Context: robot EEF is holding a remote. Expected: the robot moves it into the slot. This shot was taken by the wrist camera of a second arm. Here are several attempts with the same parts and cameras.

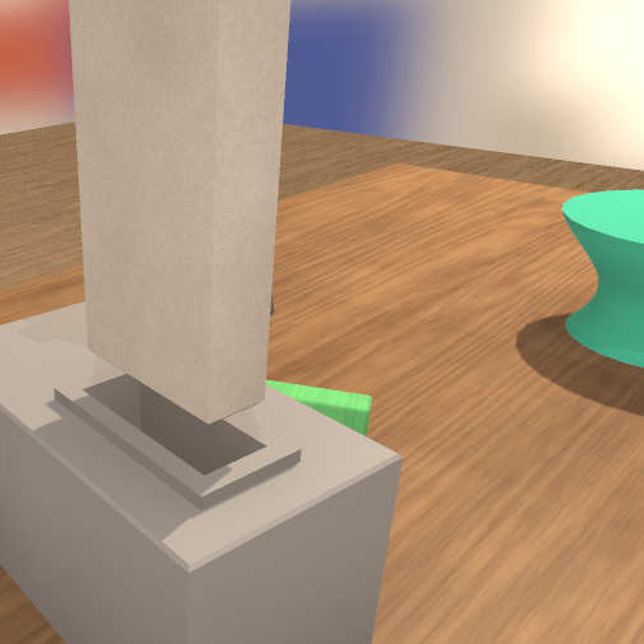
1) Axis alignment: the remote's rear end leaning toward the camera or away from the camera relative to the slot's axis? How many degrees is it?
0°
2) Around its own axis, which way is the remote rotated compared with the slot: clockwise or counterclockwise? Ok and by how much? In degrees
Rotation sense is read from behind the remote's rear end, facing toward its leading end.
0°
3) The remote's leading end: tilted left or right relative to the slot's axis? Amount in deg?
0°
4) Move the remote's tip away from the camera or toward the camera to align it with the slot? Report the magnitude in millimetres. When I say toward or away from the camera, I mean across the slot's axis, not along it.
0.1 mm away
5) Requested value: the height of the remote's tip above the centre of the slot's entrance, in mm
8.6

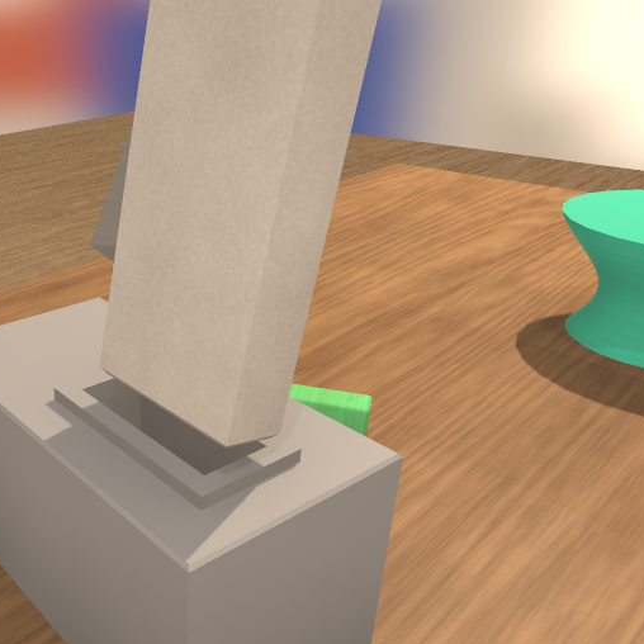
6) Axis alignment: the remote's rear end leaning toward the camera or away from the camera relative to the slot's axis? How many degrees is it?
7° away
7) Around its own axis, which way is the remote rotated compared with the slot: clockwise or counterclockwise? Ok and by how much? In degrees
1° counterclockwise
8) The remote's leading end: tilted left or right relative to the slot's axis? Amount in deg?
9° left
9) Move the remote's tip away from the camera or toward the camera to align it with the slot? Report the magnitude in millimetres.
3.6 mm away
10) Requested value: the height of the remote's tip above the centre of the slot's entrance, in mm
4.9

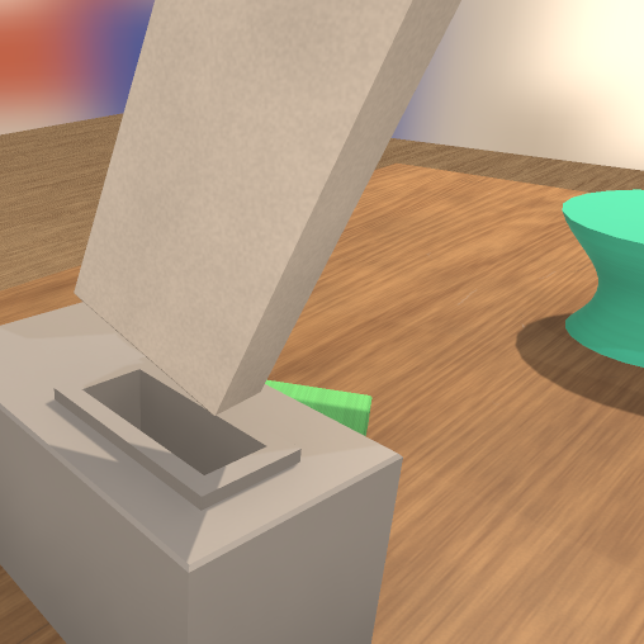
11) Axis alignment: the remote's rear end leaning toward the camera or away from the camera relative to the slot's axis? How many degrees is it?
11° toward
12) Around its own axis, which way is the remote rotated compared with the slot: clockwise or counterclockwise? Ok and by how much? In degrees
10° counterclockwise
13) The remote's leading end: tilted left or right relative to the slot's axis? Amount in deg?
17° left
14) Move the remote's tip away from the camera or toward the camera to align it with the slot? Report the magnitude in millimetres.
1.9 mm away
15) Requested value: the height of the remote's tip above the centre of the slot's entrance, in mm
16.4

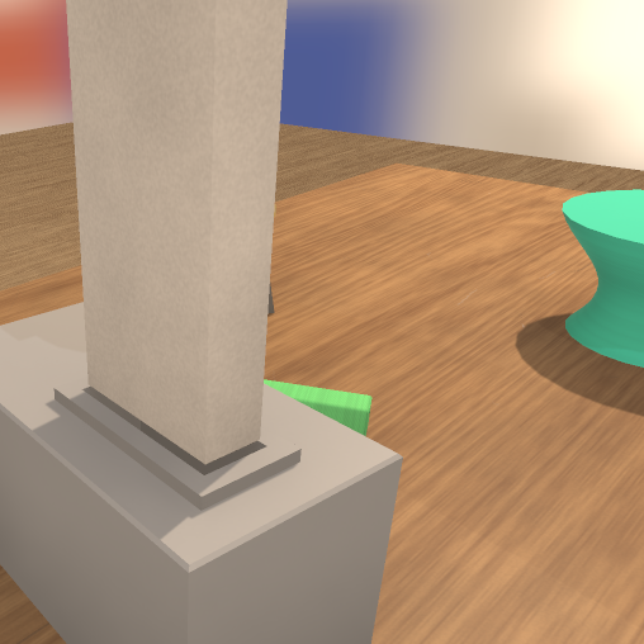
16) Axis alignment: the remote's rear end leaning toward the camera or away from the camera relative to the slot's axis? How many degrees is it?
0°
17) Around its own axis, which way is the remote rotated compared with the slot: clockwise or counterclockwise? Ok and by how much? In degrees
0°
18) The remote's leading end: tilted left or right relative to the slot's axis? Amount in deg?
0°
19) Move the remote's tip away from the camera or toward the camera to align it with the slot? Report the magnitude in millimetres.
0.0 mm
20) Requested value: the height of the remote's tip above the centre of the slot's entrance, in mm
0.2

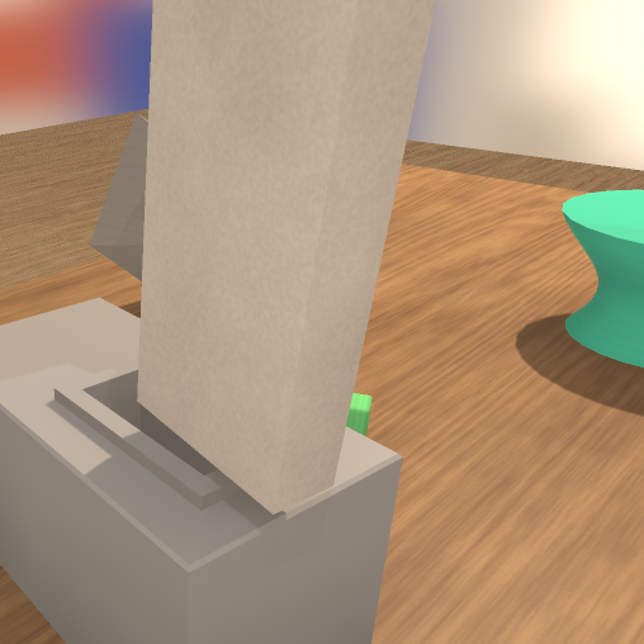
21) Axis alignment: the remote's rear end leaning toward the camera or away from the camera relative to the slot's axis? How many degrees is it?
3° toward
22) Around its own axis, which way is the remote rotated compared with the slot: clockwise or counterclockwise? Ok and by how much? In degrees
2° clockwise
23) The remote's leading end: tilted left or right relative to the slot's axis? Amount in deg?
3° left
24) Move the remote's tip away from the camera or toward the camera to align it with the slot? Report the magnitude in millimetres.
15.2 mm away
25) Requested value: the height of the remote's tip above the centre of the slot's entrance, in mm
3.2

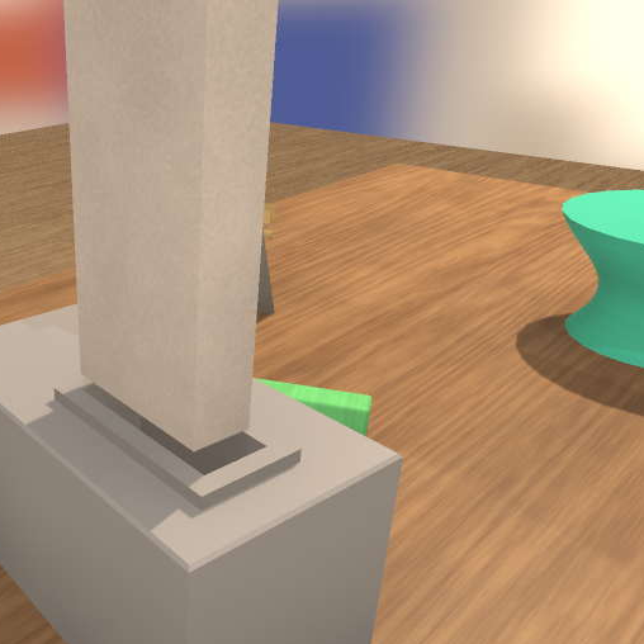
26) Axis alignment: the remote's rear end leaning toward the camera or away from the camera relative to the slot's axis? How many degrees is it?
0°
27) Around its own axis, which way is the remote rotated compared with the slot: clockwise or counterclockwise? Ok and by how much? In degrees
0°
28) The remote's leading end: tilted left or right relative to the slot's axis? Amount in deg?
1° left
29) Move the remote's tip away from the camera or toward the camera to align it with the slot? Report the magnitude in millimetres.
1.8 mm toward
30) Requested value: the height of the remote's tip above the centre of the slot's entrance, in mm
1.6
